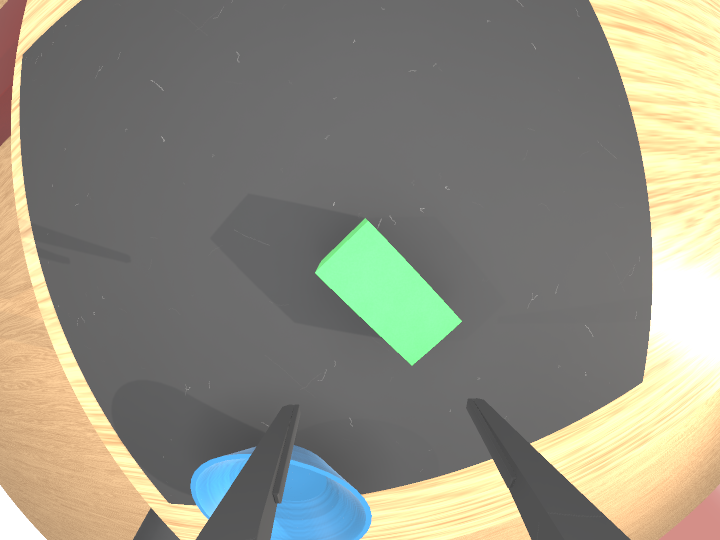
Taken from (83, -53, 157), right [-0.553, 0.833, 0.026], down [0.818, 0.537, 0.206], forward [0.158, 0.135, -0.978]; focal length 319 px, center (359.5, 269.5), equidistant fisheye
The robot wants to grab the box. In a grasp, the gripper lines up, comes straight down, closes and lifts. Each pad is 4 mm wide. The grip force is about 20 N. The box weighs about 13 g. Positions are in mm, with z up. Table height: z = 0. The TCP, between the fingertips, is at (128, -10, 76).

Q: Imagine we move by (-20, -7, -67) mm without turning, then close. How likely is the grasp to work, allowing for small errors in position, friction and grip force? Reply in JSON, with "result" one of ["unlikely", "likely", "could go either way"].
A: {"result": "could go either way"}

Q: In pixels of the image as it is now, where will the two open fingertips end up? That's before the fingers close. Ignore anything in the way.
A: (328, 289) and (436, 288)

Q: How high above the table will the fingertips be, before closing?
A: 9 mm
